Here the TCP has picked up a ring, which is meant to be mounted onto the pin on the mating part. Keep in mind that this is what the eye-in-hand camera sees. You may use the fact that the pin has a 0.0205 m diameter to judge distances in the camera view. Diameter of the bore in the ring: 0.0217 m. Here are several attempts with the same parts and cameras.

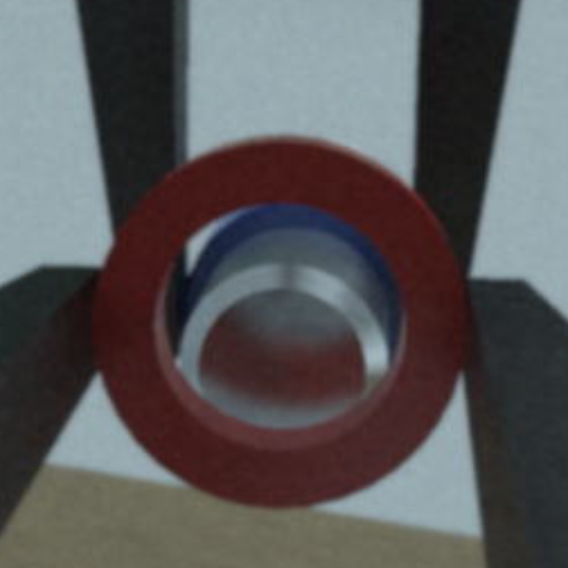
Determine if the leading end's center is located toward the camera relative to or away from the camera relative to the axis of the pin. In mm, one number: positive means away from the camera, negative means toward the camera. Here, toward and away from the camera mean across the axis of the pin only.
-8.2
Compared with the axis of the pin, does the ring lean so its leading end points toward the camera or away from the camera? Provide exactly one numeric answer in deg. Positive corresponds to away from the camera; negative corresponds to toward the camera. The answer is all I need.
3.7
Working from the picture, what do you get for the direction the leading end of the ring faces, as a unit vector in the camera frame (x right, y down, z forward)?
[-0.02, -0.14, 0.99]
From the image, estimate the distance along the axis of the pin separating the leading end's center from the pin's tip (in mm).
9.3 mm

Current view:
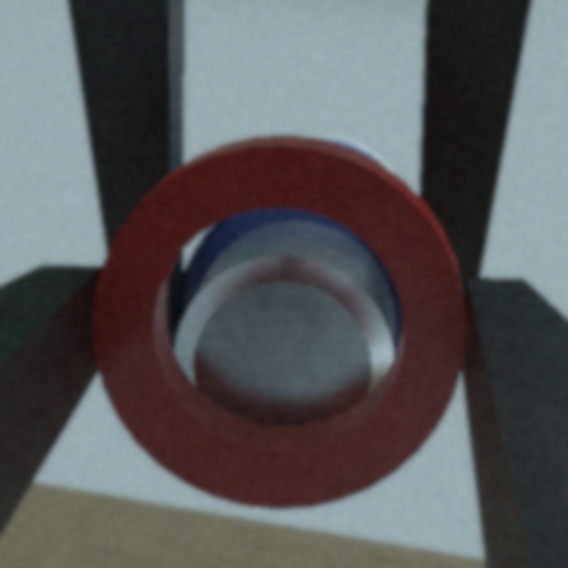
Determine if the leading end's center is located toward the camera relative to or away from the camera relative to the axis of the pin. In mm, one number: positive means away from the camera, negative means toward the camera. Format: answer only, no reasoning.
-5.5
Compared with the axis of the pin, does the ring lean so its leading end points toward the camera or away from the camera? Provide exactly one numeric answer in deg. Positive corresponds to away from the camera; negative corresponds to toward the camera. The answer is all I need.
0.0
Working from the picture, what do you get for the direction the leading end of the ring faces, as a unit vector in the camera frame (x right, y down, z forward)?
[0.01, -0.19, 0.98]
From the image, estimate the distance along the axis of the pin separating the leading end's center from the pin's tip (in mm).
0.6 mm

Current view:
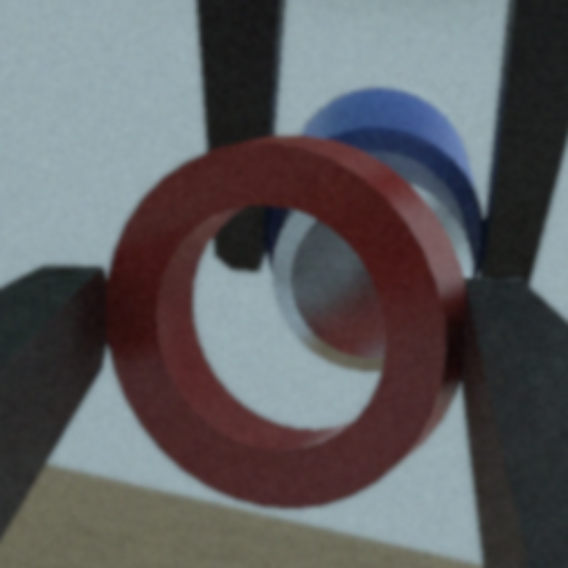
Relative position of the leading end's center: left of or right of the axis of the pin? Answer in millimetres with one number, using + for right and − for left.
-6.2
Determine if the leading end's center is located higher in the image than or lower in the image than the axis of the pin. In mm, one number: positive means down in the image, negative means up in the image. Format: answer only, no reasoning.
-0.6
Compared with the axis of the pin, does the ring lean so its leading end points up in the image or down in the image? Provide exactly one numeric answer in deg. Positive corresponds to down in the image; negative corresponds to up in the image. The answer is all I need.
1.7
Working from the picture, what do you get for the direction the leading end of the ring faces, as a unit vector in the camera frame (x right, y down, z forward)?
[0.35, -0.15, 0.92]
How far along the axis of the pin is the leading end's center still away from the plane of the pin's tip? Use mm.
Can't tell exactly from nearly end-on: probably 13 to 30 mm. A look from the side would settle it.

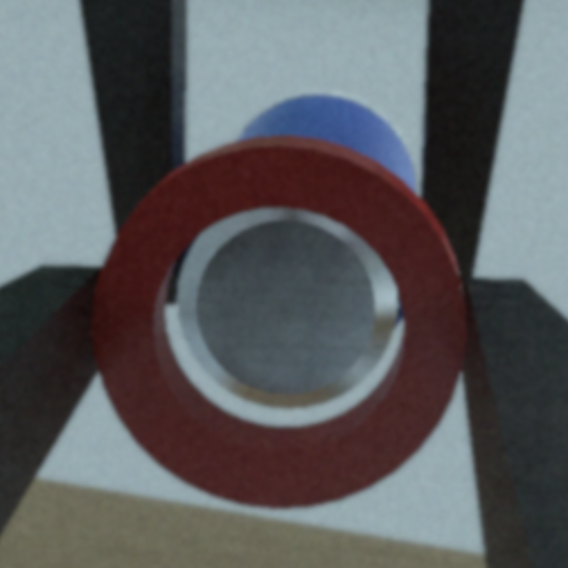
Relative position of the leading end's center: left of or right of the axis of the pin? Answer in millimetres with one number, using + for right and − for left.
0.0
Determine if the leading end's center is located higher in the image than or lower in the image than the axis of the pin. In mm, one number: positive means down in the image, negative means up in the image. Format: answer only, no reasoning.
0.0
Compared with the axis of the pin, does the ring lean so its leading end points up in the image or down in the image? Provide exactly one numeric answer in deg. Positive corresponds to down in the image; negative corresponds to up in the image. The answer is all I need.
0.0
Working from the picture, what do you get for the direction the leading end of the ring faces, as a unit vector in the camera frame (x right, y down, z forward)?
[0.01, -0.19, 0.98]
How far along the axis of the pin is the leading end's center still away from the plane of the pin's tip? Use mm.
Can't tell exactly from nearly end-on: probably 0 to 14 mm. A look from the side would settle it.

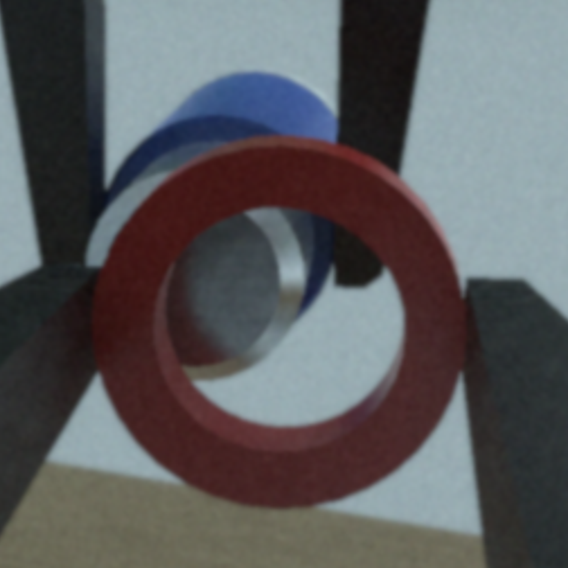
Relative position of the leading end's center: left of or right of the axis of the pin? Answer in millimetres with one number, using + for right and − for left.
8.8
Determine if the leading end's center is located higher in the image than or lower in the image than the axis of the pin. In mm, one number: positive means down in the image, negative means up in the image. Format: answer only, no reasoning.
2.1
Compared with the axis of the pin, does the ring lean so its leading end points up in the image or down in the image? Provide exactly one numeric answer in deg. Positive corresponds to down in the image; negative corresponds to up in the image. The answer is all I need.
0.6
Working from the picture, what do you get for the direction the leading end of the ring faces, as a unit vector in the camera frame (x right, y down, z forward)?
[0.01, -0.19, 0.98]
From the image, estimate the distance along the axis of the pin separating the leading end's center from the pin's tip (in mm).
3.0 mm

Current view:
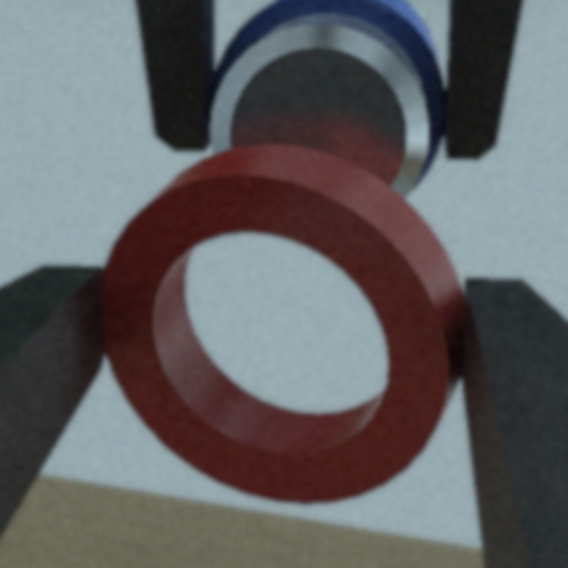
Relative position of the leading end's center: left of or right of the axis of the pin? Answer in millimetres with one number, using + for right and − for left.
-1.8
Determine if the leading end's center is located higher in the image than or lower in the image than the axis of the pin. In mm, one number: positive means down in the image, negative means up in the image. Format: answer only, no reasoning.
15.0
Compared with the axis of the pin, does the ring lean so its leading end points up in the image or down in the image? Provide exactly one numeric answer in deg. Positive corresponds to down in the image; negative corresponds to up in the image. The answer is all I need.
-14.0
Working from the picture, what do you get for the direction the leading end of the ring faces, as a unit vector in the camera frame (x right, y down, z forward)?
[0.29, -0.41, 0.86]
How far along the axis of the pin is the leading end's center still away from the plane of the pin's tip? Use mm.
Can't tell exactly from nearly end-on: probably 3 to 19 mm. A look from the side would settle it.
